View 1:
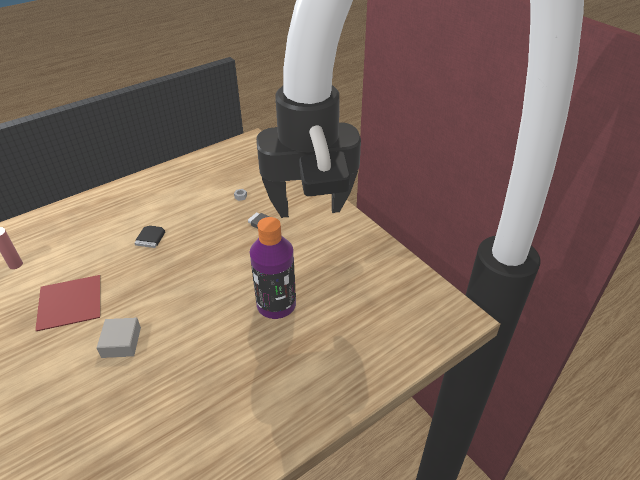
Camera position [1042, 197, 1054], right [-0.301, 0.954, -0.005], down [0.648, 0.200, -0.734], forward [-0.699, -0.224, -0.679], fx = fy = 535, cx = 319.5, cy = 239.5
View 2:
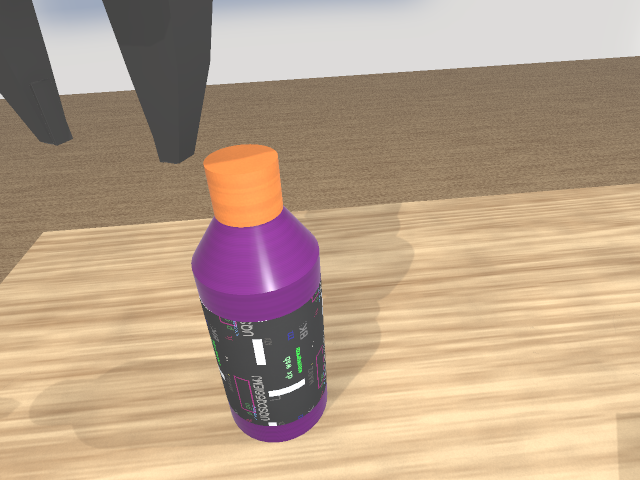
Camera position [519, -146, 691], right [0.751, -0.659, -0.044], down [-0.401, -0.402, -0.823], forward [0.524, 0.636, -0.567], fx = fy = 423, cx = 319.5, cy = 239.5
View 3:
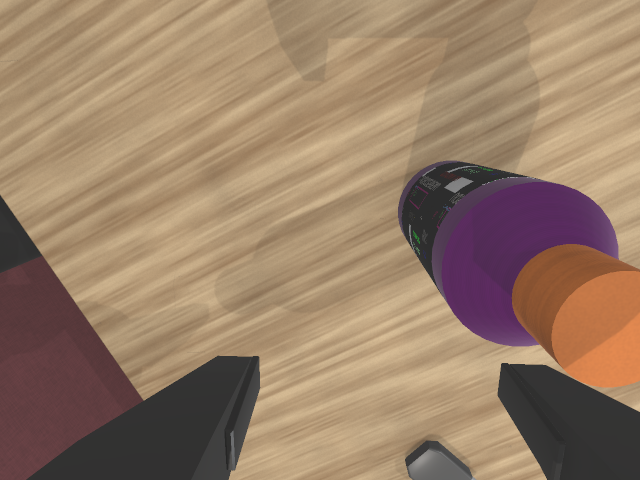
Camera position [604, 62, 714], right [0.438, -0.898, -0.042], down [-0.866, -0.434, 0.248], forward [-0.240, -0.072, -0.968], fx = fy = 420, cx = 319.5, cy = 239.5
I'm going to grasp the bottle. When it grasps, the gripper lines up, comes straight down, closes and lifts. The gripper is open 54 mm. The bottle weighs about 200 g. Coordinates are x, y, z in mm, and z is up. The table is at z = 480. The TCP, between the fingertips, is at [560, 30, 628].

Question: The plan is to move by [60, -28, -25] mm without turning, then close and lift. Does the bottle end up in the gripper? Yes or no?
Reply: No

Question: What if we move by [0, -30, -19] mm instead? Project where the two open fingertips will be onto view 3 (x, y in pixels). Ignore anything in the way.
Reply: [371, 378] and [568, 383]

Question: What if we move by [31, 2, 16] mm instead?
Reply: [305, 280] and [624, 287]

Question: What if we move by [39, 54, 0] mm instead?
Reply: [94, 103] and [368, 104]

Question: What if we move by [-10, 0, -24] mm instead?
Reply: [261, 352] and [449, 357]

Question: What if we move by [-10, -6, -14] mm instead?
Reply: [272, 381] and [475, 387]

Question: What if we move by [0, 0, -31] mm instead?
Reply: [278, 315] and [460, 319]

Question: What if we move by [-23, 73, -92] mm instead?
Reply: [126, 230] and [247, 232]

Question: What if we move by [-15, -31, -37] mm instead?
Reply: [347, 385] and [513, 390]
